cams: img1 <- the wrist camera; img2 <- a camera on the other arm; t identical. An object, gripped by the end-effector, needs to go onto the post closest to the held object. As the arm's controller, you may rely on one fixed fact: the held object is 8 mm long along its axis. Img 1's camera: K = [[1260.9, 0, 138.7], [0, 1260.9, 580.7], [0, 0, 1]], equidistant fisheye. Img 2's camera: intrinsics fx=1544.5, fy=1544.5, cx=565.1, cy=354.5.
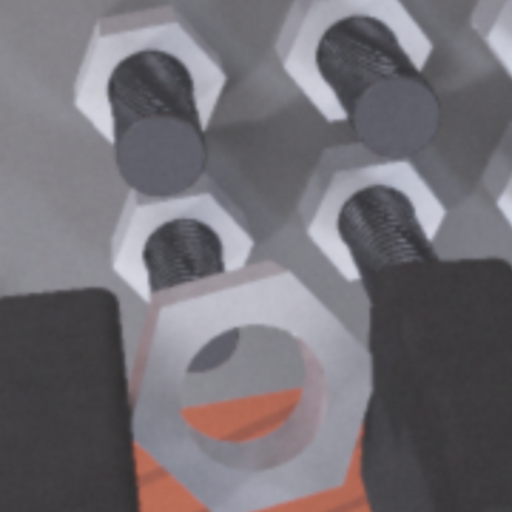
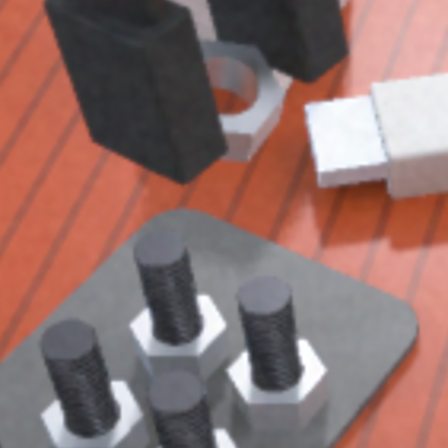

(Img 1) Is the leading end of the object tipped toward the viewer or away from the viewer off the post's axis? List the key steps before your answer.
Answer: Leading end at [237, 375]
10 mm back along its center line: [258, 403]
If it were straight, that would be at [253, 451]
The difference has a component of 40.8 px toward the viewer
At about 11.69 px/mm, that's 40.8 / 11.69 = 3.5 mm
Its rear end leans asin(3.5 / 10) = 20° that way, so its leading end points away from the viewer
Answer: away
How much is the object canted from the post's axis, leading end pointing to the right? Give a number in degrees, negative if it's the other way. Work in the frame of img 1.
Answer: -5
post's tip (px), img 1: [161, 157]
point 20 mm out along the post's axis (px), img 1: [175, 238]
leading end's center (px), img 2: [218, 116]
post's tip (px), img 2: [264, 294]
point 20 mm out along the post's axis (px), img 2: [250, 215]
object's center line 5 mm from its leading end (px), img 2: [222, 98]
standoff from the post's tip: 44.2 mm
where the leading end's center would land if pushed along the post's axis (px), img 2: [251, 304]
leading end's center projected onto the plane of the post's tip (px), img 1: [190, 156]
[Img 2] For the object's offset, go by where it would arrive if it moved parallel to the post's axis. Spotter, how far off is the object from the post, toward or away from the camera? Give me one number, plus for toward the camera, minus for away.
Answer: +1.9 mm
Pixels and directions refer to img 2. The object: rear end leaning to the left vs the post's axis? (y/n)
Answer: no
